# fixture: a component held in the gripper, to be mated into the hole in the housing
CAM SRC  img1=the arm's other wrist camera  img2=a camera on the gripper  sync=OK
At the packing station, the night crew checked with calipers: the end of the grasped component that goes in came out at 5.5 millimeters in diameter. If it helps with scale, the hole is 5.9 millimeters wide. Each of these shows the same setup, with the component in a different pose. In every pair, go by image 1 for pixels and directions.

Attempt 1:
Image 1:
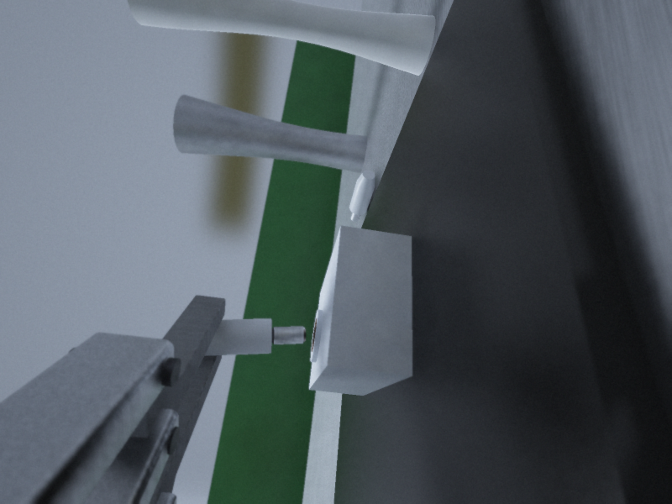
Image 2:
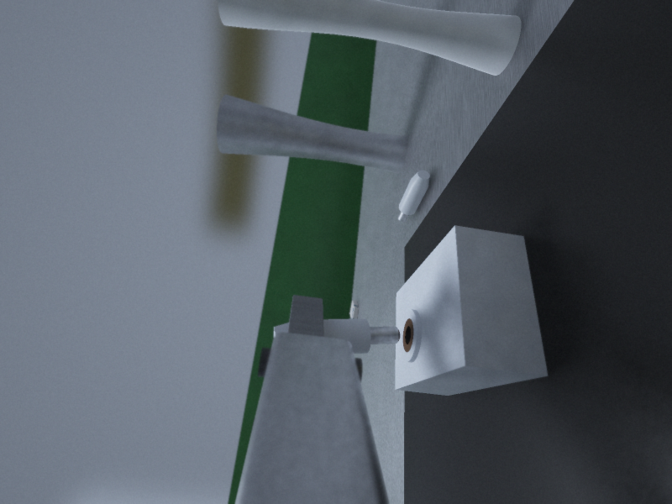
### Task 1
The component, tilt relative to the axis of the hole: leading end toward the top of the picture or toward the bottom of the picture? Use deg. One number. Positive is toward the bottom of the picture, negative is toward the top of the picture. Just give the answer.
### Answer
-9

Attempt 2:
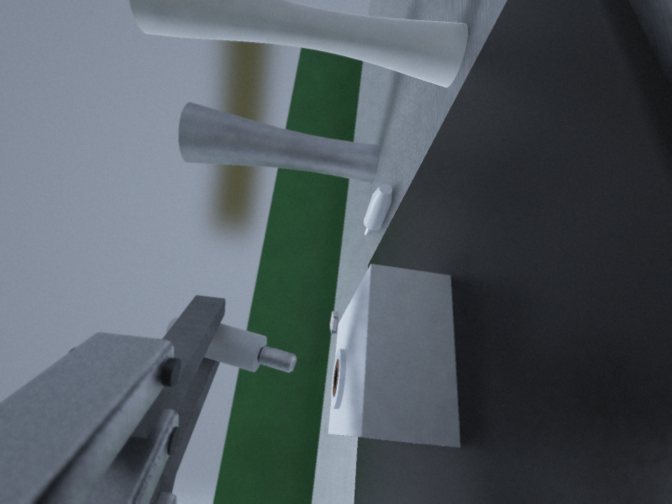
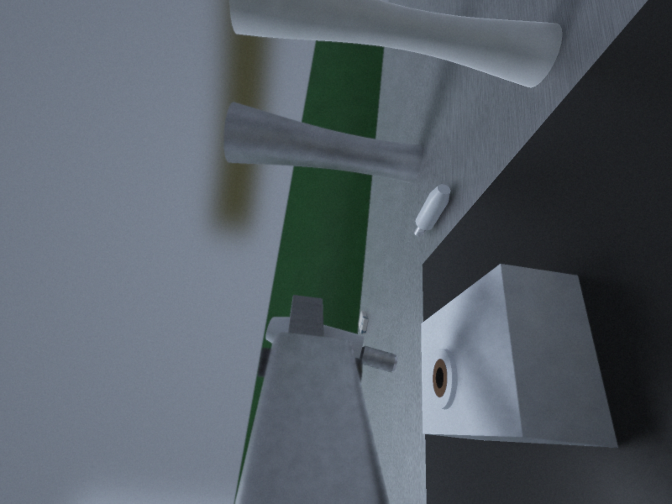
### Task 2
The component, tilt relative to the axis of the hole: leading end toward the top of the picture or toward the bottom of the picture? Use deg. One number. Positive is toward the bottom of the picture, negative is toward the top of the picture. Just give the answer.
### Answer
9

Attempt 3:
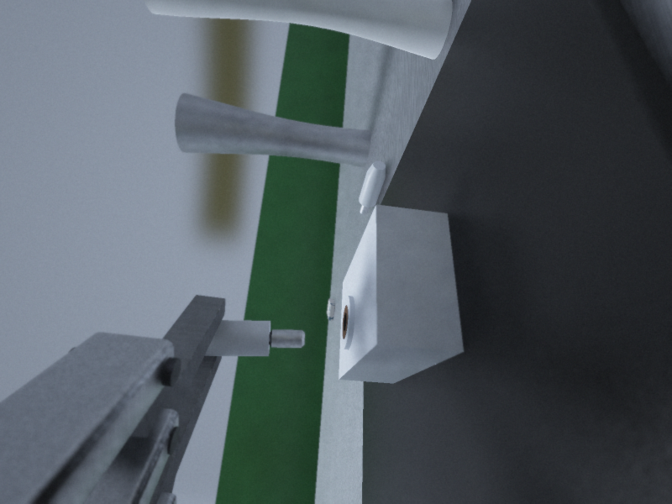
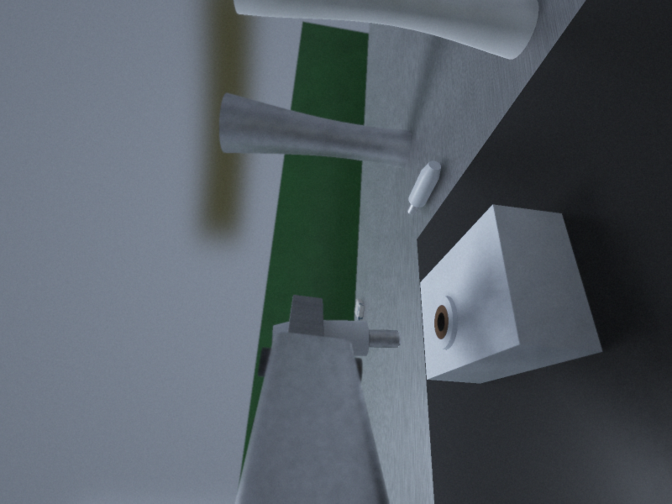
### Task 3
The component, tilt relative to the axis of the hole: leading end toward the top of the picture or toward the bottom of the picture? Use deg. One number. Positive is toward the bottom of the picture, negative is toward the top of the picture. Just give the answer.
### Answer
-4

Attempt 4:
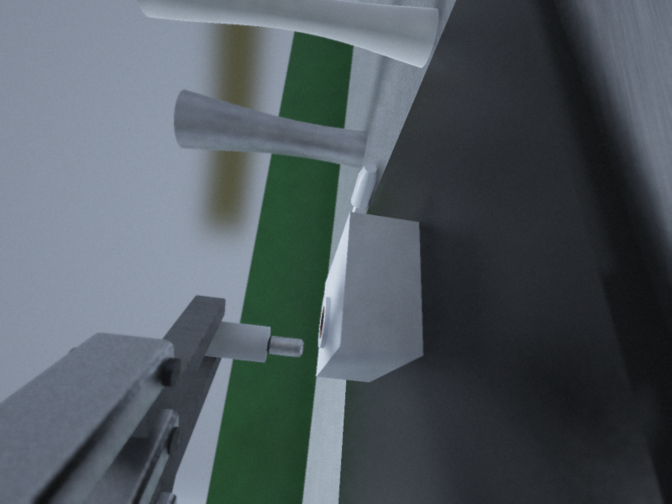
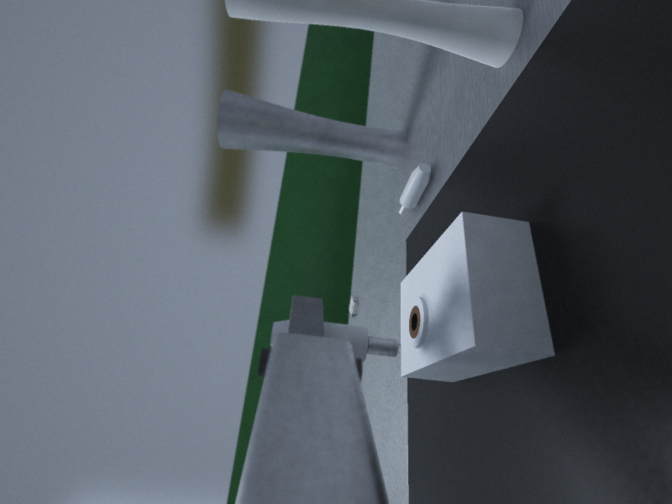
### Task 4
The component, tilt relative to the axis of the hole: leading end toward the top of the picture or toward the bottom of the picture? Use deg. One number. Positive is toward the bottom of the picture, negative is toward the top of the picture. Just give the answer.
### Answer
0

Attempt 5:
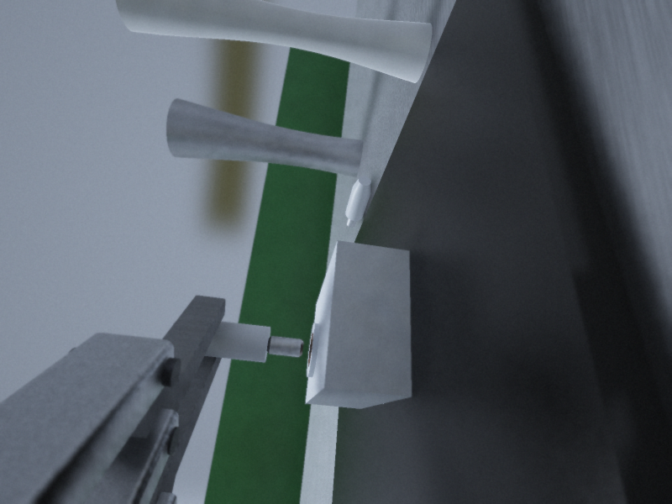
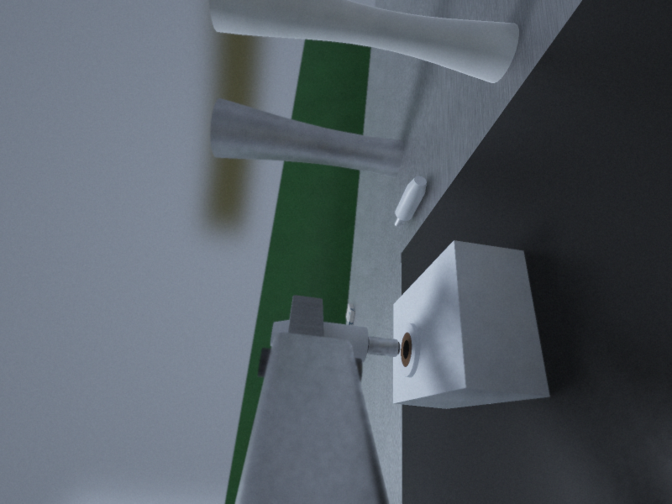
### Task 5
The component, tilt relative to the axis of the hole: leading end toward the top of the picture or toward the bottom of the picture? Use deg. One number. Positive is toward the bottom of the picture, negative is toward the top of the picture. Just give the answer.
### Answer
0
